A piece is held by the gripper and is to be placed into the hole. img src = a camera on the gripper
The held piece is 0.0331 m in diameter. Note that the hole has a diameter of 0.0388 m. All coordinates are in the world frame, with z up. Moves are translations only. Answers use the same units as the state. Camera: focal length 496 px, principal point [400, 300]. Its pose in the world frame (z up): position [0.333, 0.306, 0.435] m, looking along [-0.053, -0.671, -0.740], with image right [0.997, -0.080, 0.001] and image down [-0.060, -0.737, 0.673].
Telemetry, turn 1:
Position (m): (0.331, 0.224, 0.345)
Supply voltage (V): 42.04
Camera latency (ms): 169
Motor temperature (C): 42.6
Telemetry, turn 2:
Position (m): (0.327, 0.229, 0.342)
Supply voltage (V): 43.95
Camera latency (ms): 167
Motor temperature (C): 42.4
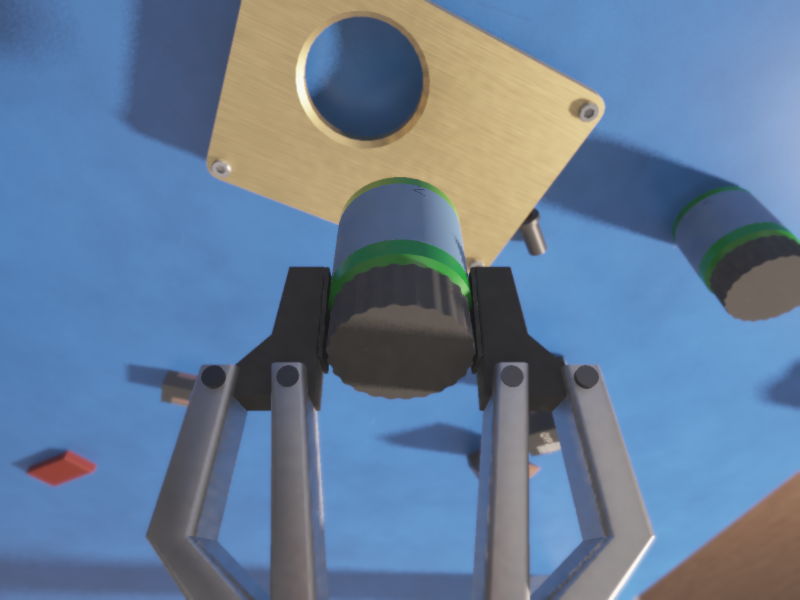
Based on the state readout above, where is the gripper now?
(0.327, 0.229, 0.342)

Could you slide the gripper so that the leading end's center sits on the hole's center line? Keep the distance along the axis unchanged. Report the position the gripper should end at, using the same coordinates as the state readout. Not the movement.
(0.317, 0.251, 0.342)

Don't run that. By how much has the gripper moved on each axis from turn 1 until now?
(-0.004, 0.005, -0.003)
